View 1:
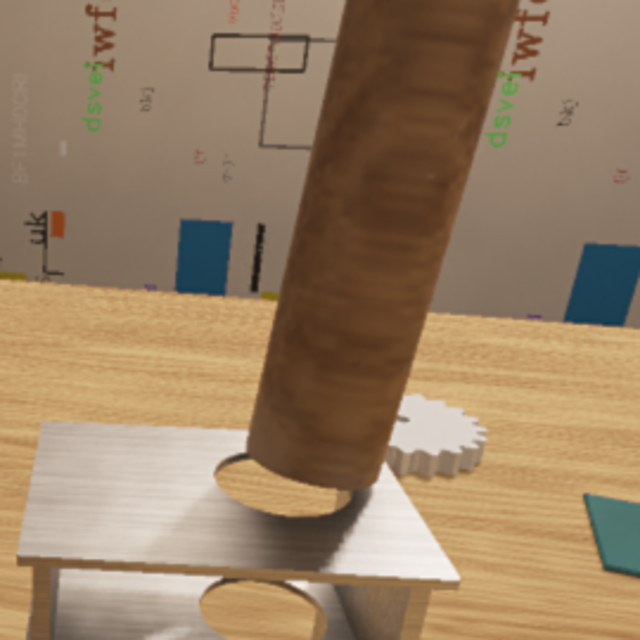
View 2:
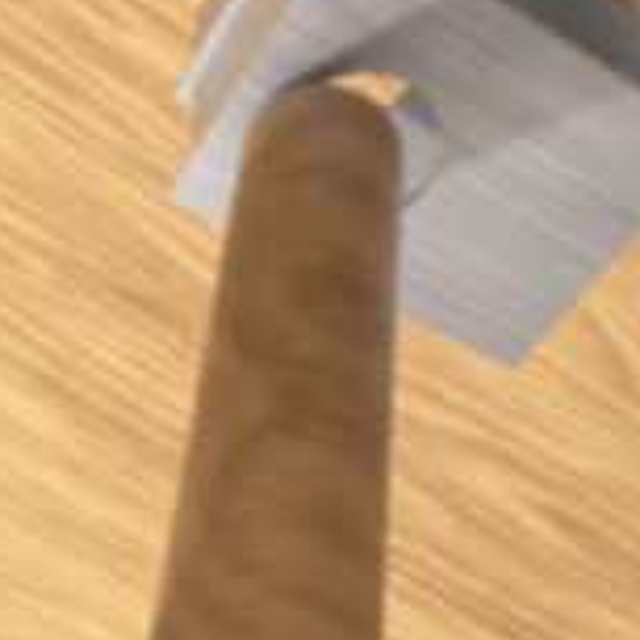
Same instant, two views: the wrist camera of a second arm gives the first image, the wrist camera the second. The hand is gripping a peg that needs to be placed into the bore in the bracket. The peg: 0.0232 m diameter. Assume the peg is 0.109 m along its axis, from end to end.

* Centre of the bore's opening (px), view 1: (281, 480)
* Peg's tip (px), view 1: (311, 459)
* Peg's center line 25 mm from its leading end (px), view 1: (346, 323)
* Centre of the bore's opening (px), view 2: (360, 151)
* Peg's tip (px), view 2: (321, 161)
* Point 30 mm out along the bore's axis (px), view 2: (374, 277)
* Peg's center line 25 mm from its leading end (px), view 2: (309, 263)
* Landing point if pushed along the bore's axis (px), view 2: (320, 148)
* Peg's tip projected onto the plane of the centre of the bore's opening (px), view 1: (308, 475)

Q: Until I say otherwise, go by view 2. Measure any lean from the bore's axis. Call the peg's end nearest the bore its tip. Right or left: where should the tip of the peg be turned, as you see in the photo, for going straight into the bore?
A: left

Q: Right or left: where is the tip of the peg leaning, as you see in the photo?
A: right

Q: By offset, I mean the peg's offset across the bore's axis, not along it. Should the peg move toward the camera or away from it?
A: away

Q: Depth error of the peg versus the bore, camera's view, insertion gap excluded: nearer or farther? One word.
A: nearer

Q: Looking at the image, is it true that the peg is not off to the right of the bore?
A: Yes

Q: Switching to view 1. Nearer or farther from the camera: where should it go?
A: nearer

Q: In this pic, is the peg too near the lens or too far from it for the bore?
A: Too far

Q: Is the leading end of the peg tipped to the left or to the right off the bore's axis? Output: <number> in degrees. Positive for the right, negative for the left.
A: -5

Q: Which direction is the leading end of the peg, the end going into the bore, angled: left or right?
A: left
